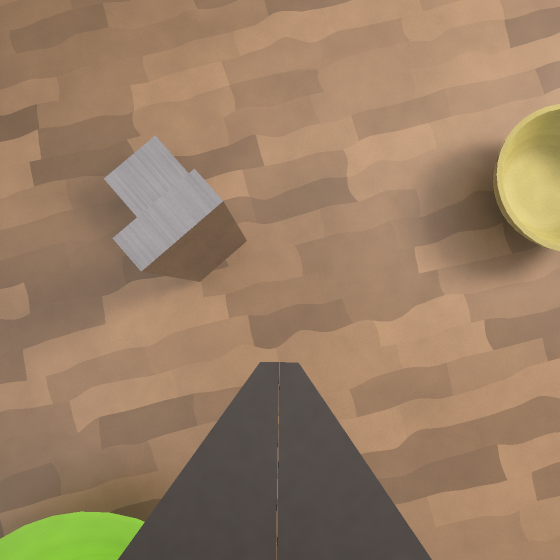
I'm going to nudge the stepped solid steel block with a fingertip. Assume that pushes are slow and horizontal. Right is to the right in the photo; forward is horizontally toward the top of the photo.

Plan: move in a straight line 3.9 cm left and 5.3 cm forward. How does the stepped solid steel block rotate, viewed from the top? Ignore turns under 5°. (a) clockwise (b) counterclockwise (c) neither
c
